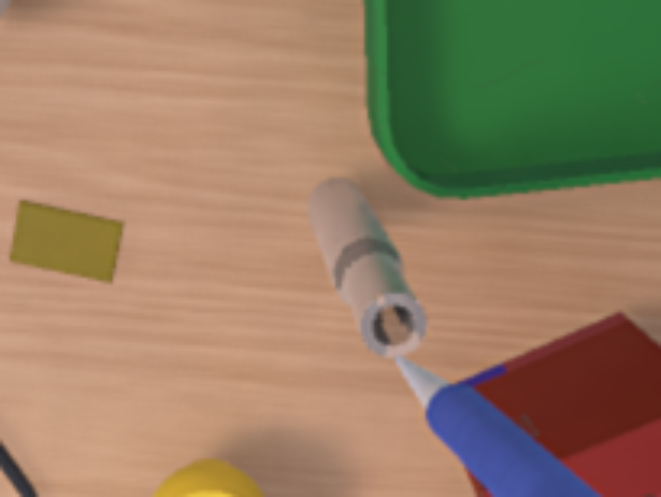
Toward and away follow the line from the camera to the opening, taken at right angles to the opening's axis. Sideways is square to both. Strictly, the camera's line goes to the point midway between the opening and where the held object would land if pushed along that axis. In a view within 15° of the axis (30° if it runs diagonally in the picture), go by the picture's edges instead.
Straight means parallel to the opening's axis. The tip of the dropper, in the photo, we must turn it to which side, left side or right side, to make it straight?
right
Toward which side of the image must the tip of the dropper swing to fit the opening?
Right
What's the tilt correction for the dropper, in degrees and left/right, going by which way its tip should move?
6° right
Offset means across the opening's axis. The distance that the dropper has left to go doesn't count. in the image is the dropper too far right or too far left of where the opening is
too far left
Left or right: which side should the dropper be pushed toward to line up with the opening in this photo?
right
